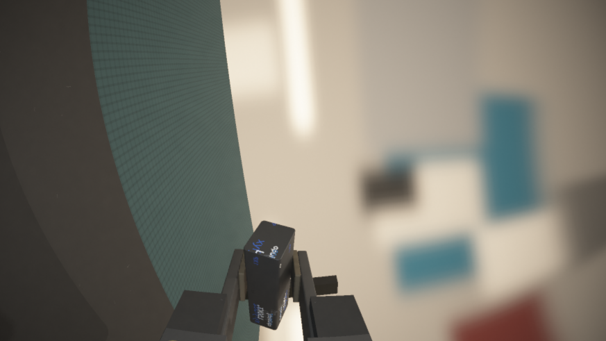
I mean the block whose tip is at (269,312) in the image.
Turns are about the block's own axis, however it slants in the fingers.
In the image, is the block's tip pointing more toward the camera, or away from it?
away
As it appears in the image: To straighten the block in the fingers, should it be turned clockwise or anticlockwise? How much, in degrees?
21 degrees anticlockwise
